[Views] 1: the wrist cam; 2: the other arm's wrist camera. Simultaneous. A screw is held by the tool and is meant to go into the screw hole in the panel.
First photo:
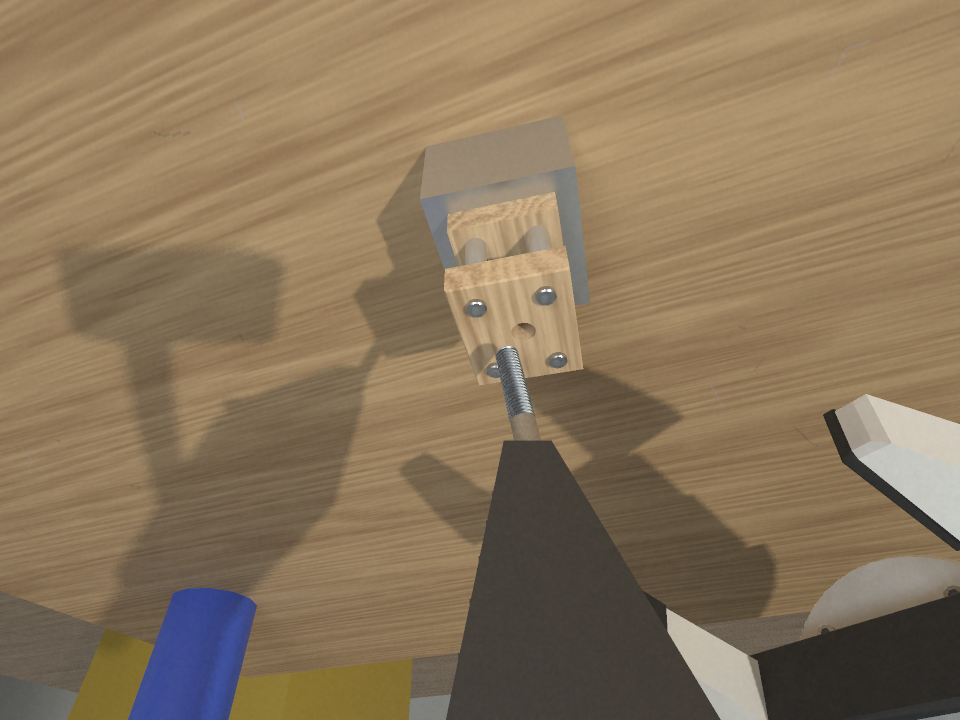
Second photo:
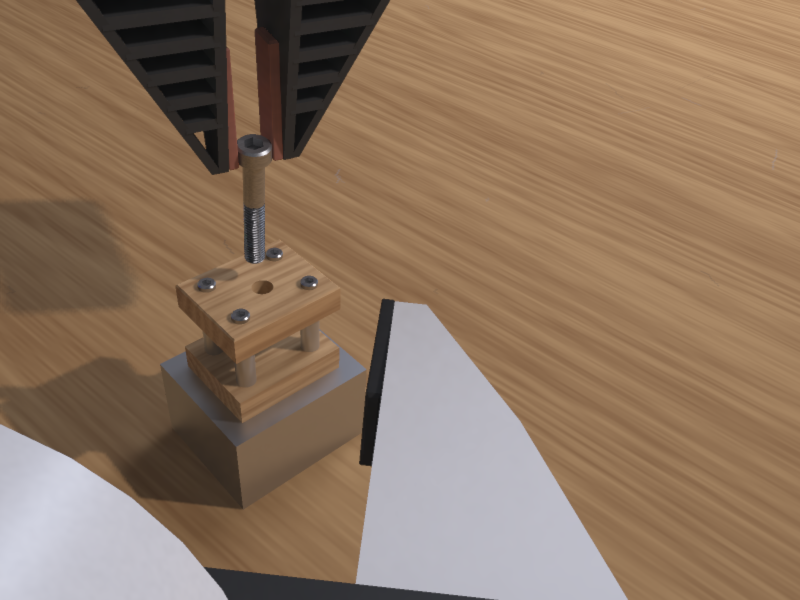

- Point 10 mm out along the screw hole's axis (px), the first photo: [526, 365]
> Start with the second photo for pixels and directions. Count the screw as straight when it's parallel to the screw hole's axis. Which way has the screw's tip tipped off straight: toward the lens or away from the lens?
Away from the lens, by 7°.
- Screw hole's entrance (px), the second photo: [262, 287]
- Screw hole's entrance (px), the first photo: [523, 331]
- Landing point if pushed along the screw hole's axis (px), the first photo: [505, 332]
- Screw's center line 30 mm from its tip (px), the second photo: [253, 157]
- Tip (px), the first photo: [506, 353]
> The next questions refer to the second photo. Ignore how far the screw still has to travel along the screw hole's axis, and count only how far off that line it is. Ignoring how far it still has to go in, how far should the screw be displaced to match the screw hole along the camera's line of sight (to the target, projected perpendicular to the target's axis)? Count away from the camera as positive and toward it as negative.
-3.7 mm
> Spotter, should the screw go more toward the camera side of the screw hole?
Yes
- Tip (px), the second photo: [254, 257]
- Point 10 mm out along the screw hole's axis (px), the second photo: [260, 254]
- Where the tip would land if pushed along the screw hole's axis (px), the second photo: [256, 277]
